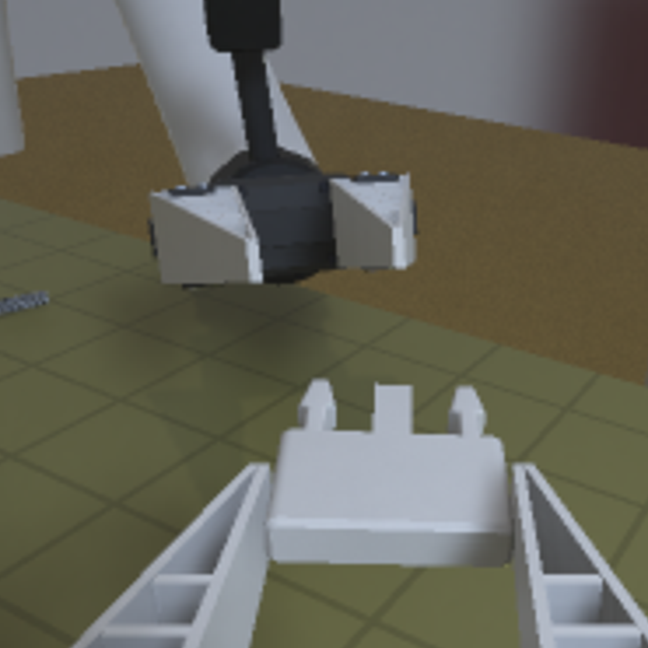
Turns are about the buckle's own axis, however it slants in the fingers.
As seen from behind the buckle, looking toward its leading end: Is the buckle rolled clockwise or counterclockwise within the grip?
clockwise

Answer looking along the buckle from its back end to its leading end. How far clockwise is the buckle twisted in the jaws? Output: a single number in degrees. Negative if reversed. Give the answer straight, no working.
4.5
